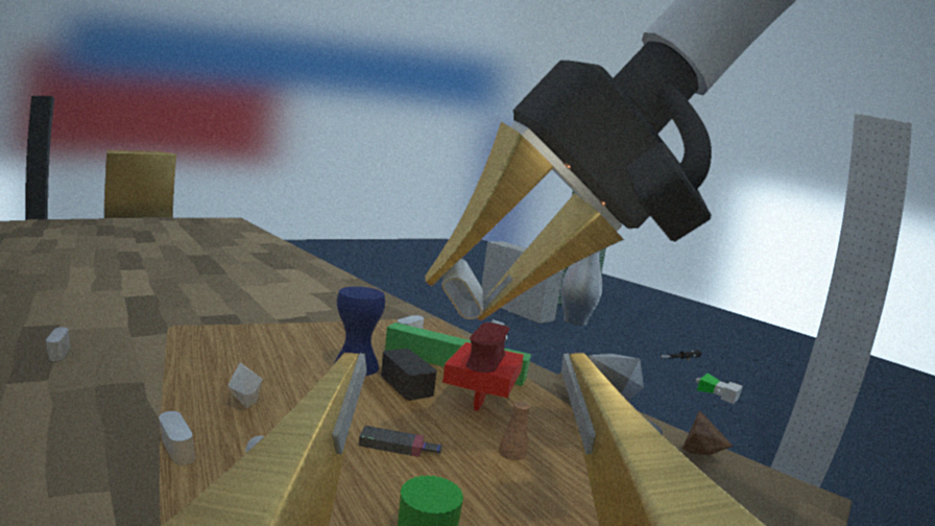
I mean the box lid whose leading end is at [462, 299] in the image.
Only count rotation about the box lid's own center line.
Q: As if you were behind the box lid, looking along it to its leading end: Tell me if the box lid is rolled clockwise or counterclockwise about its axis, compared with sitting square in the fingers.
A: Counterclockwise

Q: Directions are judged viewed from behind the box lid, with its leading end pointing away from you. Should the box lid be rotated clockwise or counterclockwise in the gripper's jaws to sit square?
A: Clockwise

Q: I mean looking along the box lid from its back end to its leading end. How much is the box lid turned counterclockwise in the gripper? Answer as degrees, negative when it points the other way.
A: 21
